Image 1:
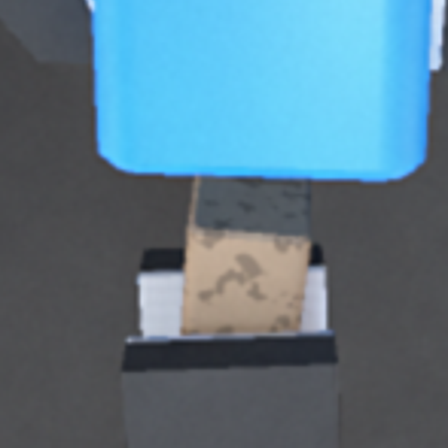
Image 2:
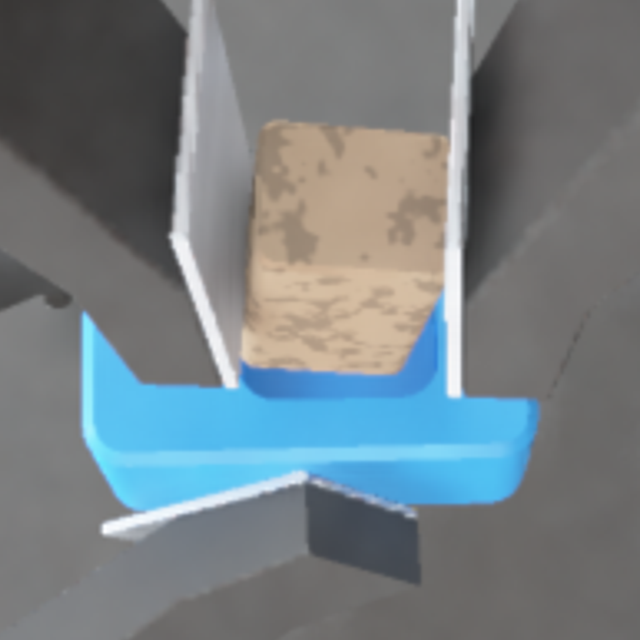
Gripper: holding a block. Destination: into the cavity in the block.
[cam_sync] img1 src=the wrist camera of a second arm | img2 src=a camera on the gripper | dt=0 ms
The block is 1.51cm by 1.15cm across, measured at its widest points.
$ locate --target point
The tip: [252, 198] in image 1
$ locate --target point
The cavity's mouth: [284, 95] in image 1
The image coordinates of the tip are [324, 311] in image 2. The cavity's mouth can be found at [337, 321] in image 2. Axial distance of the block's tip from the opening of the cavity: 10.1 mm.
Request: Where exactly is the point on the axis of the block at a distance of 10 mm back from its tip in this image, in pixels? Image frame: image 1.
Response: [243, 288]
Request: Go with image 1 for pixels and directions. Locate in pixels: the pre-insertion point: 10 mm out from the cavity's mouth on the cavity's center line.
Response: [283, 195]
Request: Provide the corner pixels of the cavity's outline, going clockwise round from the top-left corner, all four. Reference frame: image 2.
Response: [235, 246], [433, 242], [439, 396], [238, 401]
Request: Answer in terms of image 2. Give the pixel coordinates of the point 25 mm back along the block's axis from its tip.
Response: [351, 219]
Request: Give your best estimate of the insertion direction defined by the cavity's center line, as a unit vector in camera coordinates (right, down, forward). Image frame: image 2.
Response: [-0.04, 0.17, 0.98]
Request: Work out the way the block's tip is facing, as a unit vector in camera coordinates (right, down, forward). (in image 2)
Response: [-0.15, 0.08, 0.99]
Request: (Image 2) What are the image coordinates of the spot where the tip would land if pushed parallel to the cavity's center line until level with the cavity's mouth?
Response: [327, 350]
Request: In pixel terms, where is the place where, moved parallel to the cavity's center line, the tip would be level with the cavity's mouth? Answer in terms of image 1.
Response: [252, 97]
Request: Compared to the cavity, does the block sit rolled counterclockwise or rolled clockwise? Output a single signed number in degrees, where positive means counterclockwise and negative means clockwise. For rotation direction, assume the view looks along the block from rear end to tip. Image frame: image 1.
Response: -3.1
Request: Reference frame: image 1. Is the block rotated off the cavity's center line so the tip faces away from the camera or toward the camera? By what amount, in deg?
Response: Toward, 6.9 deg
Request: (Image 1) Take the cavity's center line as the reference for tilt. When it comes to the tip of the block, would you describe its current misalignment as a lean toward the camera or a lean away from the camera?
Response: Toward
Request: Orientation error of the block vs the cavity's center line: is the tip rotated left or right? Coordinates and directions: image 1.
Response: Right
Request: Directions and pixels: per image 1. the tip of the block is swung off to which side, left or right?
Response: right
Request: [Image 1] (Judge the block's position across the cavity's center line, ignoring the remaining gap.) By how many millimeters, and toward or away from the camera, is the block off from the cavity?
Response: 0.8 mm toward the camera.
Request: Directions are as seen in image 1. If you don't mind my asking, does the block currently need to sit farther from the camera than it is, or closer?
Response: farther
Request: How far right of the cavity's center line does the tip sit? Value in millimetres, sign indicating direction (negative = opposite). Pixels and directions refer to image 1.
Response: -3.0
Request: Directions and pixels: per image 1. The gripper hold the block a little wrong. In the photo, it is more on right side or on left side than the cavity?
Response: Left side
